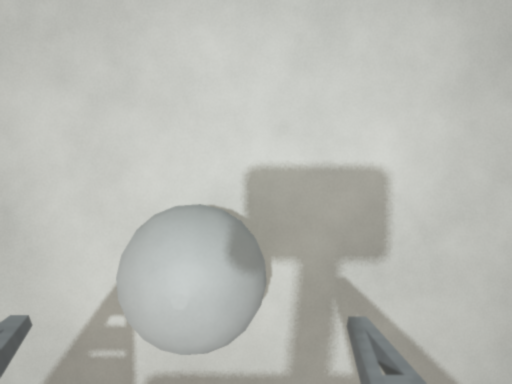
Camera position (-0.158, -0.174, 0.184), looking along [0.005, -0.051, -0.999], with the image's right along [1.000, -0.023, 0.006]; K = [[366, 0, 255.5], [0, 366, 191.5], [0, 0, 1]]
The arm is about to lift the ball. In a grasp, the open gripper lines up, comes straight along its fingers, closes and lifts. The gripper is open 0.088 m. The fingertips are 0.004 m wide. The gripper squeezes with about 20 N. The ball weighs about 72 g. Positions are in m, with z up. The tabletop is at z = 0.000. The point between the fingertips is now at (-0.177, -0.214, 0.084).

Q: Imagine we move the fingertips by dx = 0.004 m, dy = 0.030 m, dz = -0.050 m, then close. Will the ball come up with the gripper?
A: No.

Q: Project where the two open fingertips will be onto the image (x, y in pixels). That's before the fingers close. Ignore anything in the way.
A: (109, 200) and (324, 201)

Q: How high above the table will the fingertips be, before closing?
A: 0.034 m
